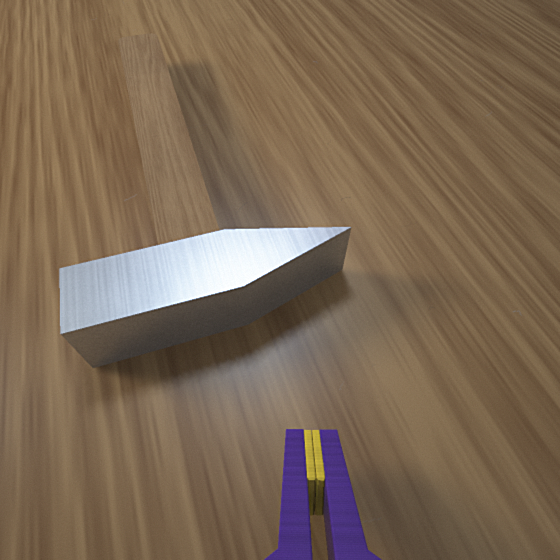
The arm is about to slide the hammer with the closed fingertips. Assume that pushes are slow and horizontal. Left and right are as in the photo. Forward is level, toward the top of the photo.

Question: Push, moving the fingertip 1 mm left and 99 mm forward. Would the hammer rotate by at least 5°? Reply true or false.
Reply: true

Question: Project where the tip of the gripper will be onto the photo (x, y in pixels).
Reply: (299, 229)

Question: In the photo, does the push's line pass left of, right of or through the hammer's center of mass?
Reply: Right of it

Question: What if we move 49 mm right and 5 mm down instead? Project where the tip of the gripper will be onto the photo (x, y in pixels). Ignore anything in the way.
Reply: (450, 449)
